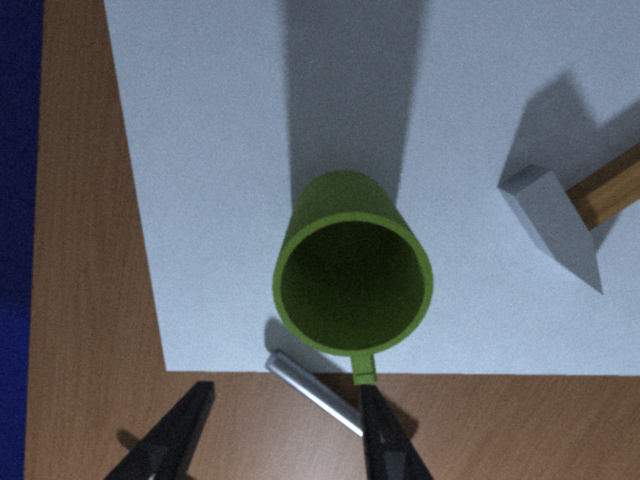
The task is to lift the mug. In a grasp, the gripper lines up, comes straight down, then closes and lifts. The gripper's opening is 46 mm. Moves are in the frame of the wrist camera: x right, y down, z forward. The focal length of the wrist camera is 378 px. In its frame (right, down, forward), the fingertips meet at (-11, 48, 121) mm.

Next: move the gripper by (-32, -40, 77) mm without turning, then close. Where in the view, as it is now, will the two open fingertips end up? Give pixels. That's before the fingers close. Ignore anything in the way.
(195, 254) and (282, 256)

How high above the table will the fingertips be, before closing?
64 mm

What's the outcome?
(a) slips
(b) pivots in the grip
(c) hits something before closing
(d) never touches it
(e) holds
c
